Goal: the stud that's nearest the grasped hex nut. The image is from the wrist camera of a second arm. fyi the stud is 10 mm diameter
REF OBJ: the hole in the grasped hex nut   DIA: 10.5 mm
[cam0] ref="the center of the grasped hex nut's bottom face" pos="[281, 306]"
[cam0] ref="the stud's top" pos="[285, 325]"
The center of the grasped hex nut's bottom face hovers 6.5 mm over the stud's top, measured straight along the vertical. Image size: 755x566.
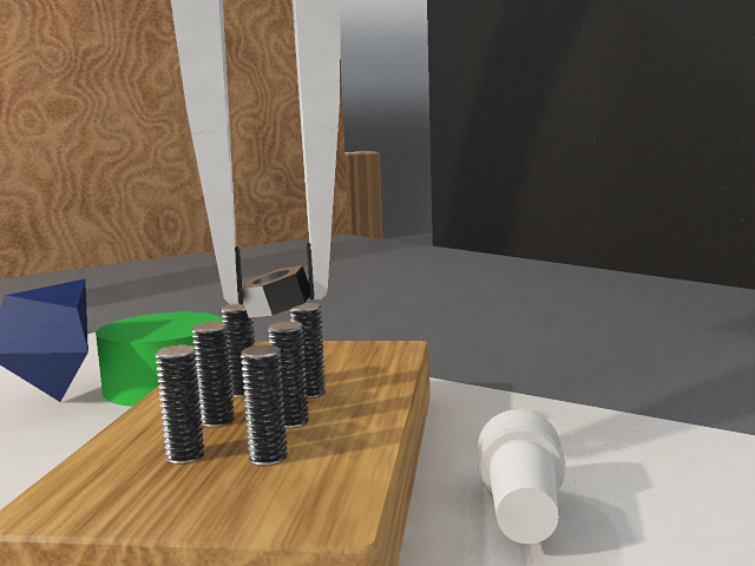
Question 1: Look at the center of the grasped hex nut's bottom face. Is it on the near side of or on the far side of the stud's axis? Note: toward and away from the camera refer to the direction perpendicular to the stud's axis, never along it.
near side
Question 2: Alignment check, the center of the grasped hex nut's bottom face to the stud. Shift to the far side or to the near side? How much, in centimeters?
0.44 cm to the far side
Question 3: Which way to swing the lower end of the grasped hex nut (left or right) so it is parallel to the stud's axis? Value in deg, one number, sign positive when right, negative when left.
-15
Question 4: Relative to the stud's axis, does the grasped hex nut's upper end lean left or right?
left
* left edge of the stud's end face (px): [268, 326]
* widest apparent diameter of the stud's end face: 35 px
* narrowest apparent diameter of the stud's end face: 8 px
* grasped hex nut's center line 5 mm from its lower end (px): [275, 289]
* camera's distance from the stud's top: 21.2 cm
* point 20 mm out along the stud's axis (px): [281, 254]
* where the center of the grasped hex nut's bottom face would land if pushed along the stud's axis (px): [282, 329]
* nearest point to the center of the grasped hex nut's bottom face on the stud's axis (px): [284, 302]
